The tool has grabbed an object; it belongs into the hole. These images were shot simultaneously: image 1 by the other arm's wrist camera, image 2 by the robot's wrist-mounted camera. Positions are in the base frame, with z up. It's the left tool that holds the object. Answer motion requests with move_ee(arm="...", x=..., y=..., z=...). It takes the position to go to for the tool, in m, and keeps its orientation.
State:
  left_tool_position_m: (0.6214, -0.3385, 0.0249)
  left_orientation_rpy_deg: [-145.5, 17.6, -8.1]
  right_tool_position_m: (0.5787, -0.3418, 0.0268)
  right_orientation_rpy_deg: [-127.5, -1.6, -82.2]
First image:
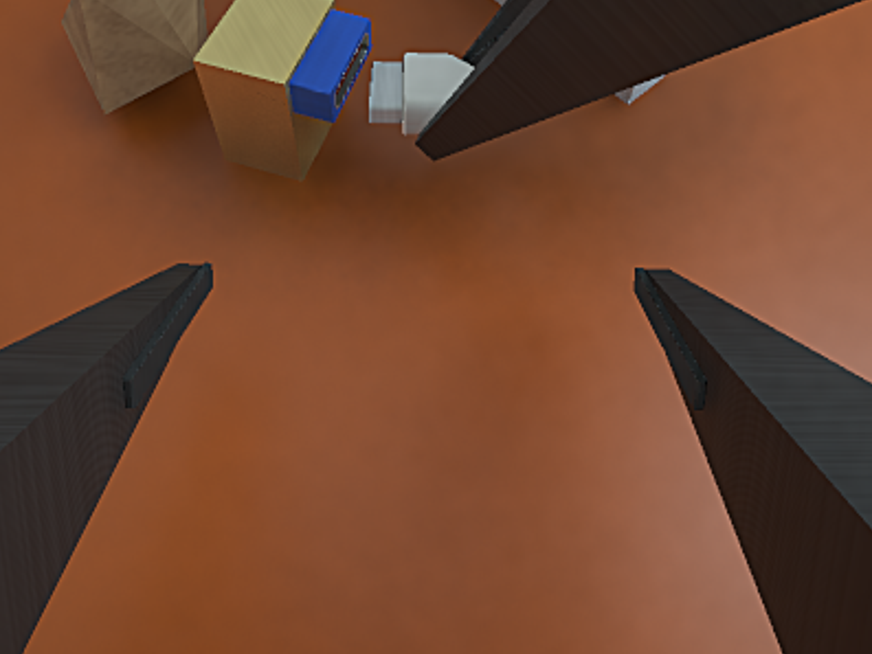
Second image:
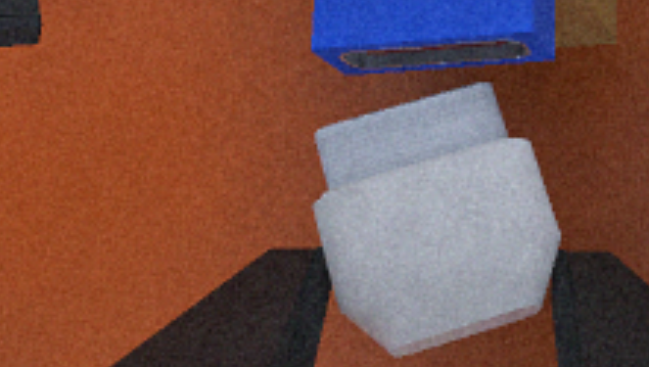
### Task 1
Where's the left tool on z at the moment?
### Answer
0.0249 m
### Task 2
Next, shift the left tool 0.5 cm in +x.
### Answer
move_ee(arm="left", x=0.6264, y=-0.3385, z=0.0249)
